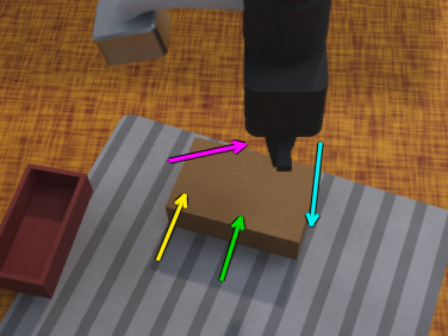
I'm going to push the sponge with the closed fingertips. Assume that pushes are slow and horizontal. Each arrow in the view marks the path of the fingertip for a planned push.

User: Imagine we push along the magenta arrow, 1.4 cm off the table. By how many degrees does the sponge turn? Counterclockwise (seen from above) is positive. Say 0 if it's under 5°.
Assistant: -34
